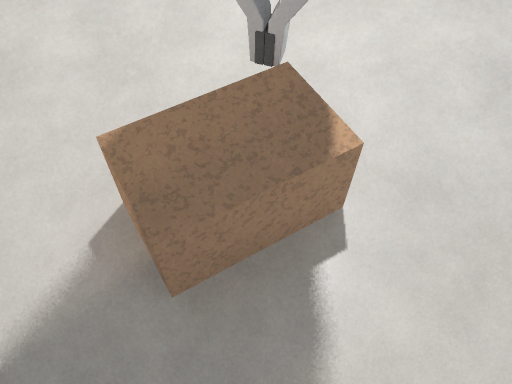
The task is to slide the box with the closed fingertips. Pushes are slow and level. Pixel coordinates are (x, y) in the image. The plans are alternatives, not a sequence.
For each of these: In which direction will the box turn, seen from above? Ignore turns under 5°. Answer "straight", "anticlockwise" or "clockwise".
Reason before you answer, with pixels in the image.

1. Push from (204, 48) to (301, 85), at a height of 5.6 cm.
Center of mass: (231, 175)
Looking along the push, its line passes 5.8 cm left of the center of mass.
Pushing on the left turns it clockwise.
Answer: clockwise

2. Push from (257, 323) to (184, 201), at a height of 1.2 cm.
Center of mass: (231, 175)
Looking along the push, its line passes 2.7 cm left of the center of mass.
Pushing on the left turns it clockwise.
Answer: clockwise

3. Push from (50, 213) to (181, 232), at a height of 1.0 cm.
Center of mass: (231, 175)
Looking along the push, its line passes 2.9 cm right of the center of mass.
Pushing on the right turns it counterclockwise.
Answer: anticlockwise

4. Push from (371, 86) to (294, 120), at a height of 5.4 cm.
Center of mass: (231, 175)
The line of the push goes through the center of mass.
That leaves almost no lever to turn it.
Answer: straight

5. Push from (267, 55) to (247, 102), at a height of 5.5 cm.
Center of mass: (231, 175)
Looking along the push, its line passes 0.1 cm right of the center of mass.
The fingertip meets that side 47° from head-on, so it slides along it, and the force ends up left of the center of mass.
That turns it clockwise.
Answer: clockwise

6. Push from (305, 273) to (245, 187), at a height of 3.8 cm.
Center of mass: (231, 175)
The line of the push goes through the center of mass.
That leaves almost no lever to turn it.
Answer: straight

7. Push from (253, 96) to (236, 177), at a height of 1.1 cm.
Center of mass: (231, 175)
The line of the push goes through the center of mass.
The fingertip meets that side 39° from head-on, so it slides along it, and the force ends up left of the center of mass.
That turns it clockwise.
Answer: clockwise

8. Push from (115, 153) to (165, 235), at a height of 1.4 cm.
Center of mass: (231, 175)
Looking along the push, its line passes 4.6 cm right of the center of mass.
Pushing on the right turns it counterclockwise.
Answer: anticlockwise
